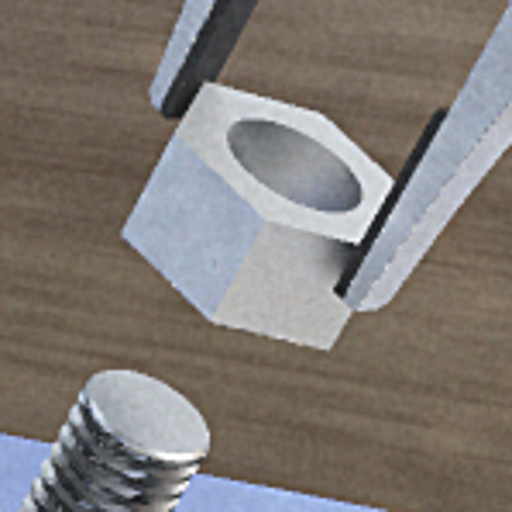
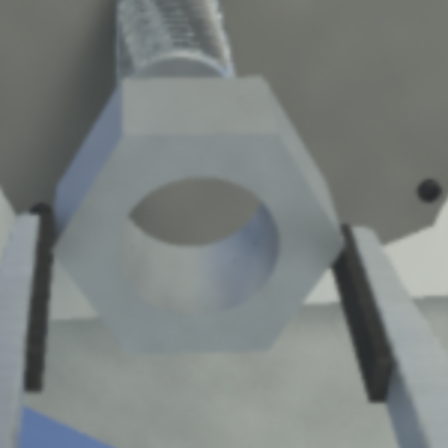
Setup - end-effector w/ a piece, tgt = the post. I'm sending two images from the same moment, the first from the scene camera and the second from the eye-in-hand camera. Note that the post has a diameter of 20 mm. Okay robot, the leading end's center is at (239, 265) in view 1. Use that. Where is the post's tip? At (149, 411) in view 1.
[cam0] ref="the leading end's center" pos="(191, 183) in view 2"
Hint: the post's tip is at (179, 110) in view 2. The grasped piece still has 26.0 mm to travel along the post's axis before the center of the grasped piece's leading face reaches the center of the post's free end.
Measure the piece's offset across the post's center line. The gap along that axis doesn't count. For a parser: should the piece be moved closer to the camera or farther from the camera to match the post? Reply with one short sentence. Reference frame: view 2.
It should be moved farther from the camera.
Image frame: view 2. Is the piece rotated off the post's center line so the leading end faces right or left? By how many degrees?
0.0 deg
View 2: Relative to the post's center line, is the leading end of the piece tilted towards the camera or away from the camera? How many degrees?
0.0 deg
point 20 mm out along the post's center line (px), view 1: (212, 299)
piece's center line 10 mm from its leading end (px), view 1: (271, 207)
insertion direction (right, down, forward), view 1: [-0.41, 0.72, 0.56]
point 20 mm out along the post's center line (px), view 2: (185, 170)
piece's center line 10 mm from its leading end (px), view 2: (195, 220)
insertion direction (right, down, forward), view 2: [-0.03, -0.45, 0.89]
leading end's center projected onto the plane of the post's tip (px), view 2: (182, 103)
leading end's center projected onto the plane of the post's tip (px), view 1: (157, 413)
